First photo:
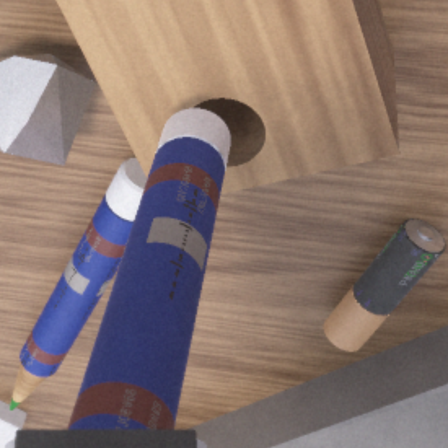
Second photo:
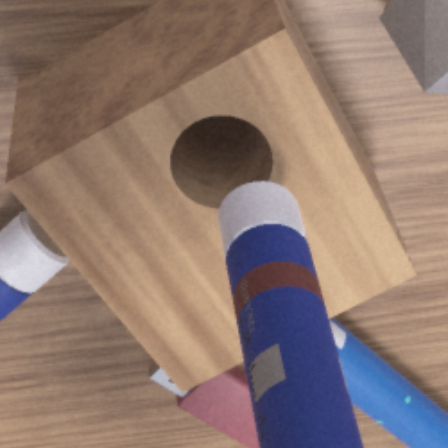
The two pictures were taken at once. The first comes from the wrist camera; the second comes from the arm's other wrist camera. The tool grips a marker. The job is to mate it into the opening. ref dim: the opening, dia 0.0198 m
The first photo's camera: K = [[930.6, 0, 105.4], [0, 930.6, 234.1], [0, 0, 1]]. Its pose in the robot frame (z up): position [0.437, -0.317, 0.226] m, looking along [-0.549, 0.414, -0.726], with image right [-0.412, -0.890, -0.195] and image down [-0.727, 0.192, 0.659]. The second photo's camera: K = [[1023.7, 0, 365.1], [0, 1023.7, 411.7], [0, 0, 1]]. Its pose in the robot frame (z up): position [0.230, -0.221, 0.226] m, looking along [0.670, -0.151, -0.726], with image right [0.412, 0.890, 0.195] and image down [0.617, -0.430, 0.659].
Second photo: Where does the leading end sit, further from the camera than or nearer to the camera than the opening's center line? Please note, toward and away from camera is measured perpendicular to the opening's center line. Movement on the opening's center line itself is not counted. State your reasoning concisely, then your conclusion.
The second photo: leading end at [258, 212], opening at [221, 163]
The first photo: leading end at [196, 136], opening at [223, 133]
Let g be the gap along the axis, d the offset away from the second photo's camera, and s the offset to the right in the second photo
s ≈ 4.8 mm
In the second photo it looks 10.0 mm out along the axis: 0.48 g + 0.88 d - 0.02 s = 10.0
In the first photo it looks 1.7 mm out along the axis: 0.58 g - 0.8 d + 0.13 s = 1.7
Solving: g = 10.1 mm, d = 6.0 mm
So: further

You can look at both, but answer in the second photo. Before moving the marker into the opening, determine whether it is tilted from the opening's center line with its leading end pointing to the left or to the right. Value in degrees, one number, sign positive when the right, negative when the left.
0

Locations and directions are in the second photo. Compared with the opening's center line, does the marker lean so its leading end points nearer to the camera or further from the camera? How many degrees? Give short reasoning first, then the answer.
If it were straight, the marker would be seen about 31° from end-on
It's seen about 37° from end-on
Its tail end leans 37 - 31 = 6° further from the camera, so its leading end points nearer to the camera
So: 6 deg nearer

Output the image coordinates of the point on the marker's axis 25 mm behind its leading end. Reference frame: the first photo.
[181, 197]

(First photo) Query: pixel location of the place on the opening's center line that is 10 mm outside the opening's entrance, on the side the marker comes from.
[218, 158]

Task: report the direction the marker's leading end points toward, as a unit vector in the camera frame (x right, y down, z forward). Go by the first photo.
[0.21, -0.58, 0.79]

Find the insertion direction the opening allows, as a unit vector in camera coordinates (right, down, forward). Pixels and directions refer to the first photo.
[0.20, -0.66, 0.73]

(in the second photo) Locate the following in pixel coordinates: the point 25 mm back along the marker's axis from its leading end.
[277, 298]

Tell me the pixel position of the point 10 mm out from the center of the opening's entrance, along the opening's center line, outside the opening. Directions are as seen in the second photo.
[226, 189]

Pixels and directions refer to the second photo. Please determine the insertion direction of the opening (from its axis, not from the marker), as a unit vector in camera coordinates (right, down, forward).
[-0.20, -0.66, 0.73]

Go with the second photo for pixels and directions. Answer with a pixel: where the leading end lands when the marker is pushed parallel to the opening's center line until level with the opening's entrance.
[251, 186]

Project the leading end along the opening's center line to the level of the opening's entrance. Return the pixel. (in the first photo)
[202, 111]
